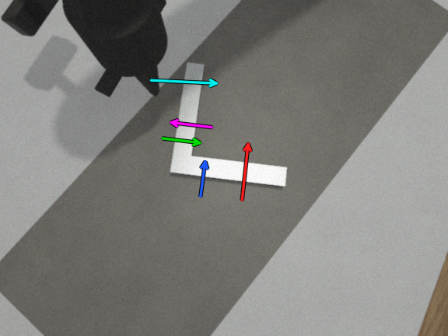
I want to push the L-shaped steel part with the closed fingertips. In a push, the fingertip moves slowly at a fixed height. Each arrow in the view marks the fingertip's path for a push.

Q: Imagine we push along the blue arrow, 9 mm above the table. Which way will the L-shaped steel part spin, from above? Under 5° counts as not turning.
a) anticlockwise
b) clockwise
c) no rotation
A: c

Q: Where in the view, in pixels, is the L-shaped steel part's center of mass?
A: (209, 141)

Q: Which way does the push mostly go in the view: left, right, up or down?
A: up

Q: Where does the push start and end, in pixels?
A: From (200, 196) to (205, 161)
